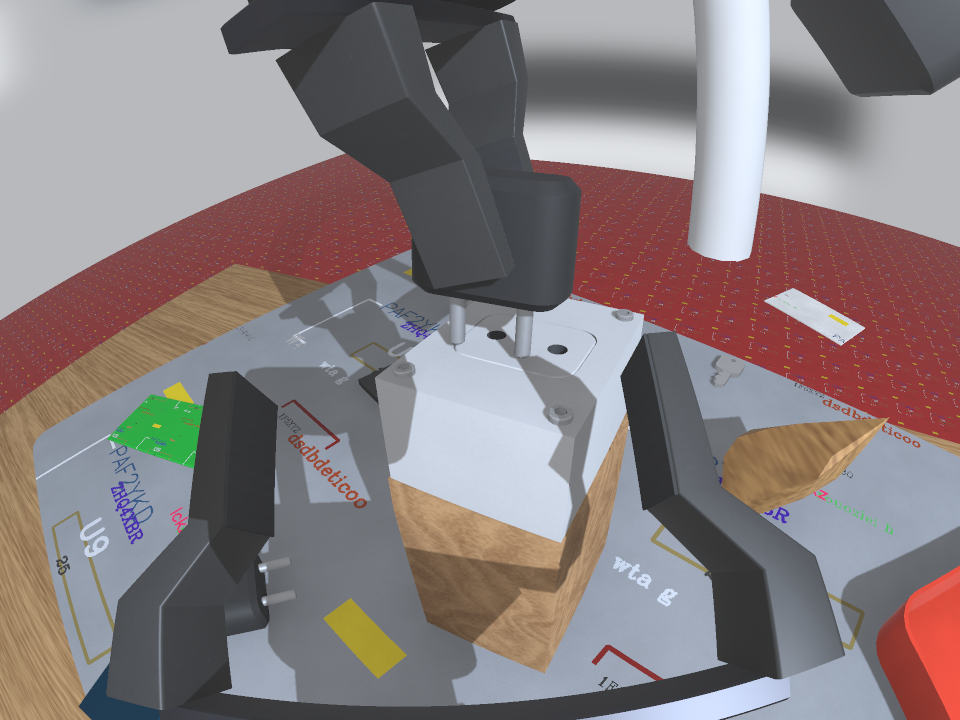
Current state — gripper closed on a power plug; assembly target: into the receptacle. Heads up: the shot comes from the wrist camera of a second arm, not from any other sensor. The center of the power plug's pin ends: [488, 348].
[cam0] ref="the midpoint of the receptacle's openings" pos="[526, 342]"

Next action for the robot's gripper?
Swing the power plug's back end 2.3° left and 2.8° toward the camera, pivoting on its tip. Twist it 5.6° clockwise, as seen from its back end. Move the power plug 10.4 mm right and 7.0 mm away from the camera. Then slide it straight in.
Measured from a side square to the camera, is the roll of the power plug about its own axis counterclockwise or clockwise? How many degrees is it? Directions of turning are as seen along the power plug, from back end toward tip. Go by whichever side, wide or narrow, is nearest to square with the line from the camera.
20.8° clockwise
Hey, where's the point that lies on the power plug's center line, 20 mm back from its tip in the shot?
[491, 278]
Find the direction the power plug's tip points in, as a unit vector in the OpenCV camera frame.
[-0.03, 0.88, 0.47]
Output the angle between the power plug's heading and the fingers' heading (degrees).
19.4
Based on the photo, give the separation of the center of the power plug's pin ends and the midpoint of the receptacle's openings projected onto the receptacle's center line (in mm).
1.7
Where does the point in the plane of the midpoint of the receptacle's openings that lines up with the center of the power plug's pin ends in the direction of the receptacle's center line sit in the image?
[489, 353]
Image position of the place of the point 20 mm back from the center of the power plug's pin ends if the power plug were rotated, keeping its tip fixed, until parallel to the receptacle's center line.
[488, 279]
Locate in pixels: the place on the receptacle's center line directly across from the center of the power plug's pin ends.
[526, 336]
